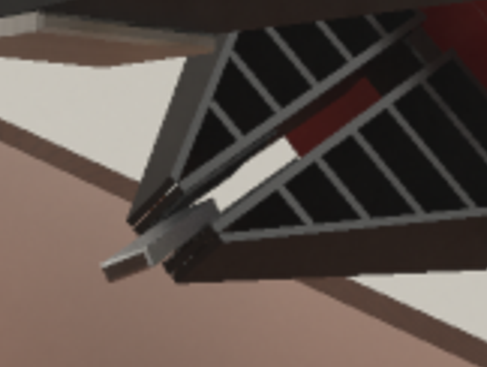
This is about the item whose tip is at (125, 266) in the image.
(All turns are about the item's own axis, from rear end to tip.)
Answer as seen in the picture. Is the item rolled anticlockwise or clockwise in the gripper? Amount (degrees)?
Clockwise, 18 deg
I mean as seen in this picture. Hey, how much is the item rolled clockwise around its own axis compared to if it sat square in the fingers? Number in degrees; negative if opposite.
+18
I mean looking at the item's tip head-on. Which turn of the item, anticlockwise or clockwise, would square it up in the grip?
Anticlockwise
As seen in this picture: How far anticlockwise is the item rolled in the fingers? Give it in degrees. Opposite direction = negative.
-18
